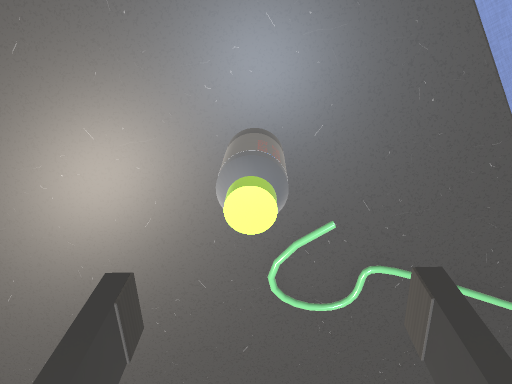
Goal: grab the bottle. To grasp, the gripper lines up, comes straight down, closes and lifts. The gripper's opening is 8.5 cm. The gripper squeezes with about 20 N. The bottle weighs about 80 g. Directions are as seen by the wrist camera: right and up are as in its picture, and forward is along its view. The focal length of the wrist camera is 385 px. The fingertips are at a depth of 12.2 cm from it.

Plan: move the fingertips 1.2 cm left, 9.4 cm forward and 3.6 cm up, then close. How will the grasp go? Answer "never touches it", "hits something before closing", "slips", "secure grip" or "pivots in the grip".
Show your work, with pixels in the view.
Open fingertips: [168, 190] and [319, 186]
Their height above the table: 7.3 cm
Way in: clear.
The fingers overlap it by 2.0 cm from their tips.
Width at the pads: 3.2 cm
Once gripped, the pads press on it about 30° from head-on.
Weight: about 80 g
Center of mass: [253, 175], 0.4 cm horizontally from the middle of where it's gripped
The pads can hold that.
Answer: secure grip
